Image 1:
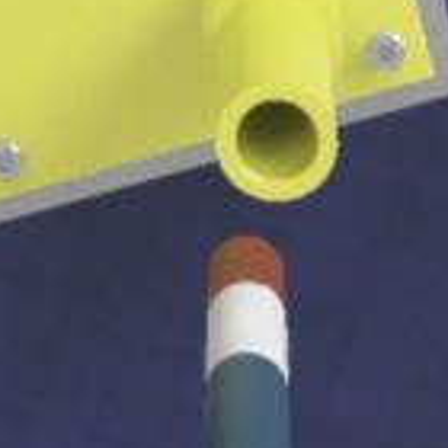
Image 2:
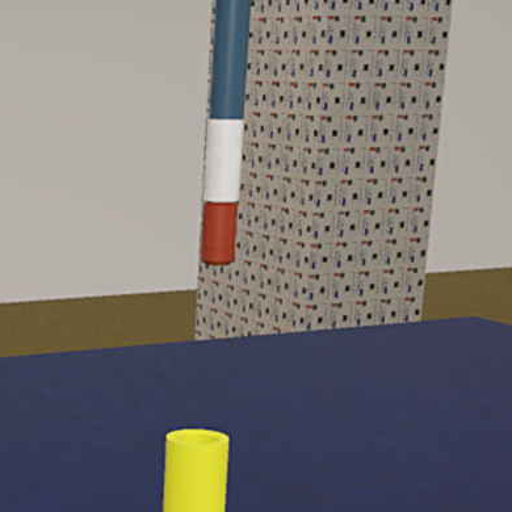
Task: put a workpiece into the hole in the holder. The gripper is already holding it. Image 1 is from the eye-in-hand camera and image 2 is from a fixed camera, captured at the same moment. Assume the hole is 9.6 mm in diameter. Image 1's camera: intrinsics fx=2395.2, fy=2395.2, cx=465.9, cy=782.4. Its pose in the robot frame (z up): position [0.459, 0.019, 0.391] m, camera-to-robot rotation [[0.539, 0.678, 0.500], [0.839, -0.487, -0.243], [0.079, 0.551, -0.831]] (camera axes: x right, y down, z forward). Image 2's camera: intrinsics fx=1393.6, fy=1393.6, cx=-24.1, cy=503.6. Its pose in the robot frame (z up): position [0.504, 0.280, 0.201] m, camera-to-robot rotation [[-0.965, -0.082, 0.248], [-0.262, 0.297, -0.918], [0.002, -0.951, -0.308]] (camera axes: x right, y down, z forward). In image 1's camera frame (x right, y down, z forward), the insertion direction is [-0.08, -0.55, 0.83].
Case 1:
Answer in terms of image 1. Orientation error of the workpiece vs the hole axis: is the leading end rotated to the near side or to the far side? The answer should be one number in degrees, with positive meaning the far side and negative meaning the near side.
1
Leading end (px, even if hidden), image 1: [246, 268]
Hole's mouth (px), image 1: [276, 142]
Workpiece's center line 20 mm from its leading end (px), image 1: [246, 344]
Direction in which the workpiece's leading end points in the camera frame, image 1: [-0.08, -0.54, 0.84]
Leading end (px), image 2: [216, 263]
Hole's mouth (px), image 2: [197, 437]
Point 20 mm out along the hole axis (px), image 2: [202, 351]
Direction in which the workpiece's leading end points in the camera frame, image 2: [-0.01, 0.95, 0.31]
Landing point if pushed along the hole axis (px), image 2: [207, 434]
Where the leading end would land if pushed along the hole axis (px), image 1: [245, 142]
